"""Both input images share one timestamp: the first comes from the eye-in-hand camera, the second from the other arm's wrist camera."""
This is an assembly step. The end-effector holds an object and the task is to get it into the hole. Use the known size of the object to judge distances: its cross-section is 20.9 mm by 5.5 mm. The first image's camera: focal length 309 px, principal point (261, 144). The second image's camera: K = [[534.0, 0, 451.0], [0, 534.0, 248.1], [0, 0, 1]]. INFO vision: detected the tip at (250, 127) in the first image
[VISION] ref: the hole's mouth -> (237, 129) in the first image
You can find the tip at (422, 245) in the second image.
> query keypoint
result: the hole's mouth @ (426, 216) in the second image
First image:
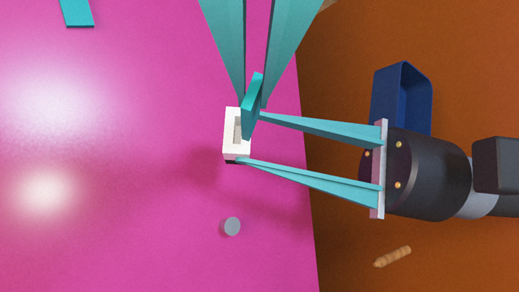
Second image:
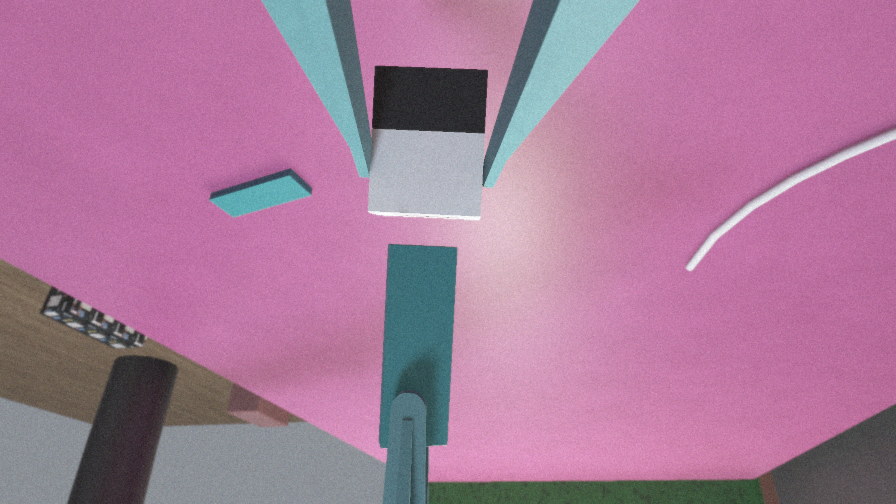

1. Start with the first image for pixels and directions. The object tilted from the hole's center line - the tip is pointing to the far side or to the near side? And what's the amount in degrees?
0 degrees

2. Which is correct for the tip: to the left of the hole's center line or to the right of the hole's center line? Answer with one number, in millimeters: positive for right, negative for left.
9.1

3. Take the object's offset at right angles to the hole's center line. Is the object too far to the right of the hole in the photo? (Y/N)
Y

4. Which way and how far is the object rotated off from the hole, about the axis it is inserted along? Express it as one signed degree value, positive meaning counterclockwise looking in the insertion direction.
-17°

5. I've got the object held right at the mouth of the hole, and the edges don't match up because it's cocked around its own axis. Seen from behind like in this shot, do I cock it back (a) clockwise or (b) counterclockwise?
b

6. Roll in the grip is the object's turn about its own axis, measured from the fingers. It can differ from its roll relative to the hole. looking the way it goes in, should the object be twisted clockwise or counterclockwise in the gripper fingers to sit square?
counterclockwise

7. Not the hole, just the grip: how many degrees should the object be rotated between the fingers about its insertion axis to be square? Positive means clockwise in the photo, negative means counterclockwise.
-17°
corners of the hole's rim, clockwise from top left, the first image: (234, 115), (242, 116), (240, 144), (232, 144)
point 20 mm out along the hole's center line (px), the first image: (237, 121)
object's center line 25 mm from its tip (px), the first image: (251, 115)
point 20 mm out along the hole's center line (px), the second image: (423, 277)
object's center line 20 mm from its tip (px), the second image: (419, 309)
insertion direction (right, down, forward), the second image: [0.05, -1.00, -0.02]
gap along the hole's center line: 9.3 mm
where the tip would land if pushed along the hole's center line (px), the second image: (424, 215)
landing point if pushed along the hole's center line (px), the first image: (250, 130)
